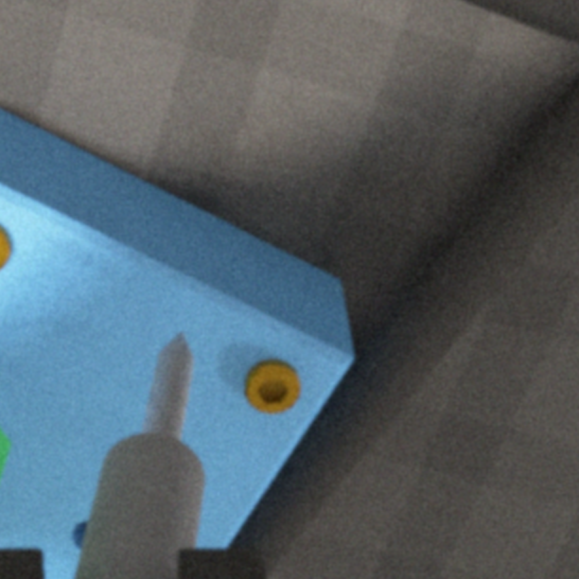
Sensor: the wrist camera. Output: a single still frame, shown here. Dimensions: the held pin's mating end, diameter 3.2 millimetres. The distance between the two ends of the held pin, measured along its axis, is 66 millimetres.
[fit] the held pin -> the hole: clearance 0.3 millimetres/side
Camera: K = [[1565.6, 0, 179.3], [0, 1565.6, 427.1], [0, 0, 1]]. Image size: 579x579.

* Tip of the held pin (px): [181, 333]
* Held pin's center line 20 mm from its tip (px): [156, 459]
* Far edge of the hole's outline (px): [89, 552]
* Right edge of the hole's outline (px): [110, 537]
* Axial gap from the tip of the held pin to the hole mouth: 3.4 mm
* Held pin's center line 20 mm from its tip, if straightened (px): [178, 454]
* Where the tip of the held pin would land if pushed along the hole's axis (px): [181, 316]
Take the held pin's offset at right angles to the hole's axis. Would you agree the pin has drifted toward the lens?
Yes
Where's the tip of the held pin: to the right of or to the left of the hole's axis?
Right
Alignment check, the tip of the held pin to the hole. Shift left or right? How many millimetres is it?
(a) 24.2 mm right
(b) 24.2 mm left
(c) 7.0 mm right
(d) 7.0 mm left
d
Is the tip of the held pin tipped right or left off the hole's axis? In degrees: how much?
Right, 5°
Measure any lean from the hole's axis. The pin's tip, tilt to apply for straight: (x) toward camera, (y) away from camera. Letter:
y
